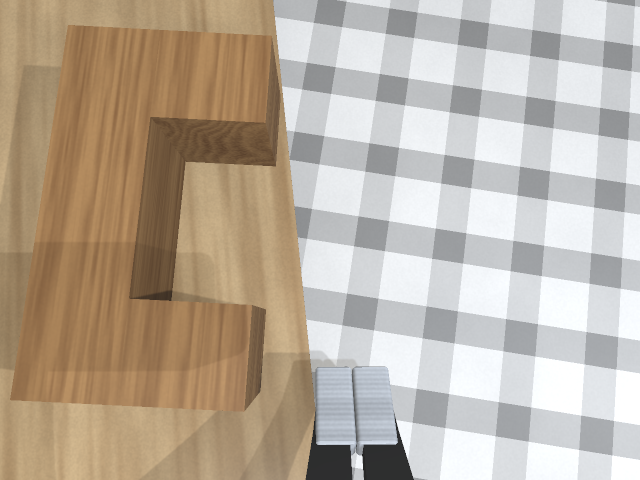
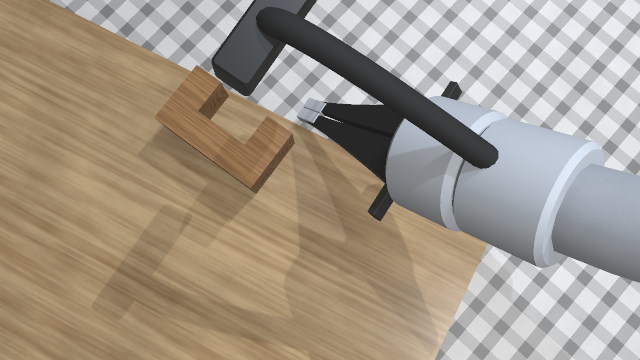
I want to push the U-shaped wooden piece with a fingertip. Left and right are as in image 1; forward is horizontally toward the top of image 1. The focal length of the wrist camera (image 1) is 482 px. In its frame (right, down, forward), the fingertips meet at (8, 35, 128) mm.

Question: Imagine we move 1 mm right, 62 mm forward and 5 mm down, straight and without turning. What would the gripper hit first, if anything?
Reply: Nothing

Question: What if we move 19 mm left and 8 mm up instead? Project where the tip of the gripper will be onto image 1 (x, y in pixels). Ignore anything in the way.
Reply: (275, 376)
